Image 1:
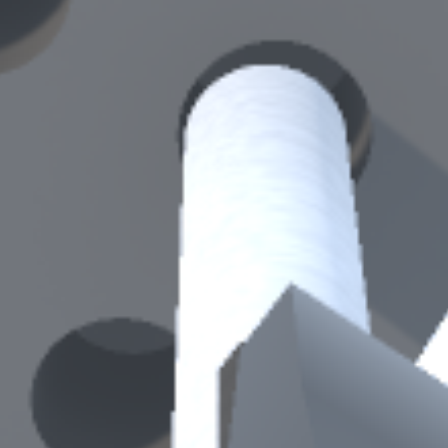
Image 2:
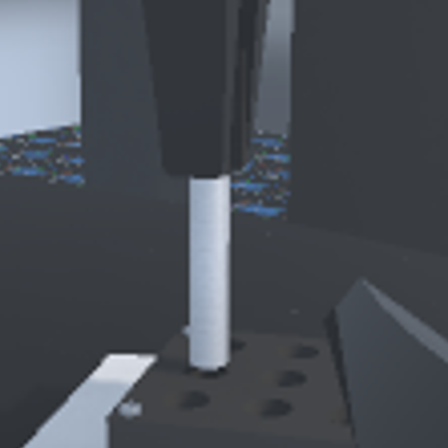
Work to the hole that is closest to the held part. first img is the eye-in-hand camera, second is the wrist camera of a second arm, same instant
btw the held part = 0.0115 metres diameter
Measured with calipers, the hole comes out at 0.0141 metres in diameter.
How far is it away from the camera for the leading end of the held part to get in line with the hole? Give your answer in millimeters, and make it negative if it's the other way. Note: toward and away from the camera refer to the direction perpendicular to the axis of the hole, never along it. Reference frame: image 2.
0.3
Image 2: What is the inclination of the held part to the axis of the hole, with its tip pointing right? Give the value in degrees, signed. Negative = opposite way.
0
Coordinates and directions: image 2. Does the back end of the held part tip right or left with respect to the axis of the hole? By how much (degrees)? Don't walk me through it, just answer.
0°
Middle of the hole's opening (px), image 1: x=275, y=135
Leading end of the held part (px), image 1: x=265, y=143
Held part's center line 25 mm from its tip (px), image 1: x=271, y=280
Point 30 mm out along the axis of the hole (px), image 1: x=283, y=301
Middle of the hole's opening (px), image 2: x=205, y=370
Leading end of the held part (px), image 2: x=208, y=361
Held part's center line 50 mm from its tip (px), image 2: x=209, y=200
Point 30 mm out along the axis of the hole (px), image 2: x=206, y=276
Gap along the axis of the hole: 3.1 mm
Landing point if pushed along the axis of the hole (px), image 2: x=208, y=371
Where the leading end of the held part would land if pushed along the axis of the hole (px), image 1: x=264, y=129
